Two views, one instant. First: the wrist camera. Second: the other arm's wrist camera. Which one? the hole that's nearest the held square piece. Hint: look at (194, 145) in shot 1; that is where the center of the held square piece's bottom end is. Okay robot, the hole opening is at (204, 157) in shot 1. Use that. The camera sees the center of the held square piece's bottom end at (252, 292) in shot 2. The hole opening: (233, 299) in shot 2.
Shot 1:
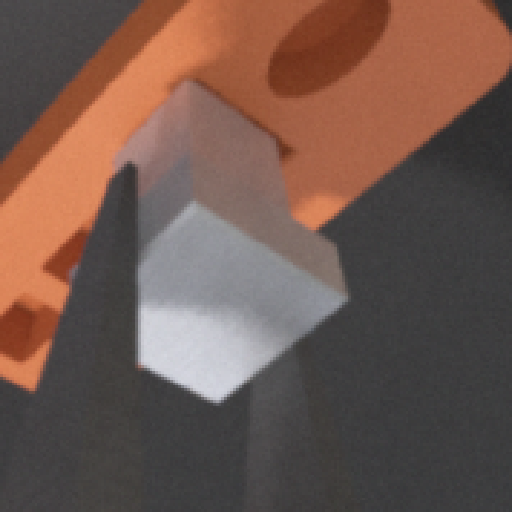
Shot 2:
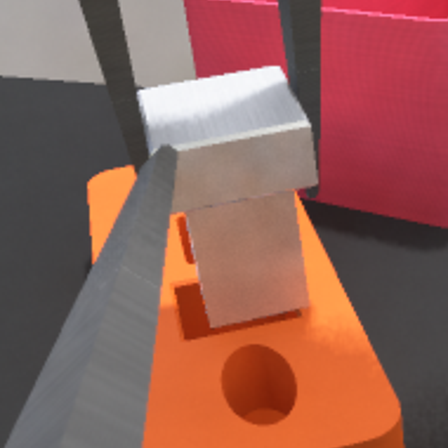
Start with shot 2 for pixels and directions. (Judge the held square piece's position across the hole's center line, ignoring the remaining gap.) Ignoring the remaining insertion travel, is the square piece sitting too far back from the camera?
No.
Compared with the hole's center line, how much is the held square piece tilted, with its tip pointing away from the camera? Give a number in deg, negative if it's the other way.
4
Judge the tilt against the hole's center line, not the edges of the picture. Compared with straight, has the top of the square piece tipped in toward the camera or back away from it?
It has tipped 4 degrees in toward the camera.
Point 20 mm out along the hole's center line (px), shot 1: (203, 215)
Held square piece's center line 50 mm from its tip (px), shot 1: (206, 305)
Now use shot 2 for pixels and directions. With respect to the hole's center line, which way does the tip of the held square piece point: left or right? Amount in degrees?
Right, 1°
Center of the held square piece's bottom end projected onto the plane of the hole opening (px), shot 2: (253, 299)
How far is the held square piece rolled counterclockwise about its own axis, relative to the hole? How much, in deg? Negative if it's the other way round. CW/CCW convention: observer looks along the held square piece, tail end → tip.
0
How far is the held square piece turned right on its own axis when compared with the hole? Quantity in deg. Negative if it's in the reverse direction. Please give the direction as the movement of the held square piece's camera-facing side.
0
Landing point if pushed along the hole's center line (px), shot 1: (194, 139)
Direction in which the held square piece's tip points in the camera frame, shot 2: [0.07, 0.82, 0.57]
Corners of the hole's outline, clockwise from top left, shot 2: (172, 284), (277, 263), (298, 315), (184, 339)
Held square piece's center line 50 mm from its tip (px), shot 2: (221, 116)
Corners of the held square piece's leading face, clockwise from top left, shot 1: (187, 80), (269, 138), (200, 204), (119, 152)
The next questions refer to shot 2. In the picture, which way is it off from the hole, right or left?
right
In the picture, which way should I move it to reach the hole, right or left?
left
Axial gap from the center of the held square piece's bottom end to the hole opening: 2.2 mm
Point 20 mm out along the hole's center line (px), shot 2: (221, 231)
